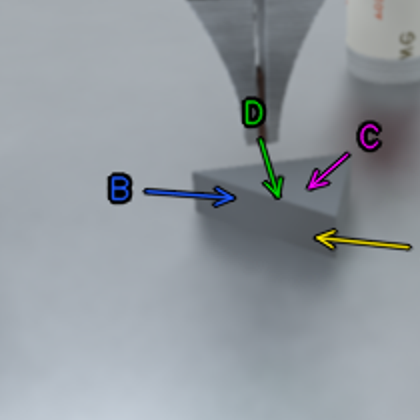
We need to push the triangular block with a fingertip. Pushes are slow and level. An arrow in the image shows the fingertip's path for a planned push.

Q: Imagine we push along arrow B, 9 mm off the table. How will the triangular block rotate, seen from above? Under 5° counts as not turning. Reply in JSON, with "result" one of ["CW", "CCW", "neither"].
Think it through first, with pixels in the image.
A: The push goes from [146, 191] to [231, 197].
In the image, it goes mostly right.
The center of mass is at [293, 199].
The push's line passes through the center of mass.
Pushing right, through the center of mass, slides it with almost no turn.
Answer: {"result": "neither"}
